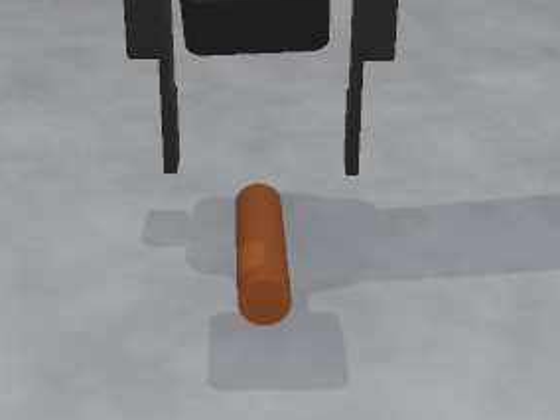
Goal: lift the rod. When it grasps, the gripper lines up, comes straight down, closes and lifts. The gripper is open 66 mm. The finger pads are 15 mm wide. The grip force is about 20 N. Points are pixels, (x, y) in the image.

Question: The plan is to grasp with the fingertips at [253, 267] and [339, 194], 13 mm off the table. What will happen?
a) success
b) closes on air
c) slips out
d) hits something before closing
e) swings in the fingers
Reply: d
